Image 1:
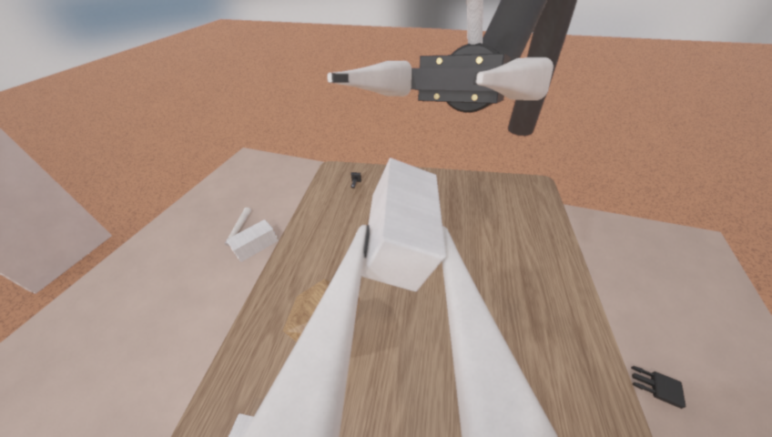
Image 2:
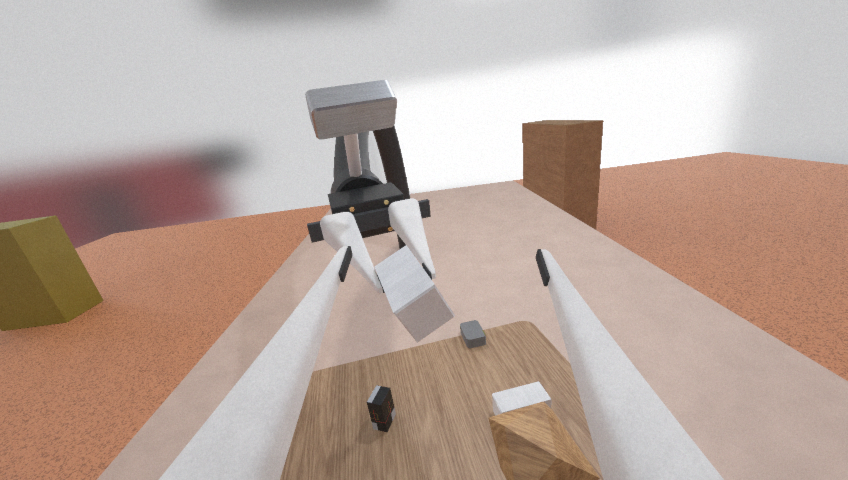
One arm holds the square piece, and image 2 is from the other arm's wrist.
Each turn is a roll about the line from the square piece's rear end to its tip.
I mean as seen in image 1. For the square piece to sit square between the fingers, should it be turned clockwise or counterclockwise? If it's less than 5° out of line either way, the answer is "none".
Counterclockwise
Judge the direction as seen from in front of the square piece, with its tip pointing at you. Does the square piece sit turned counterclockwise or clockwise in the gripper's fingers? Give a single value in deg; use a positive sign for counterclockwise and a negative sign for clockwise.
23
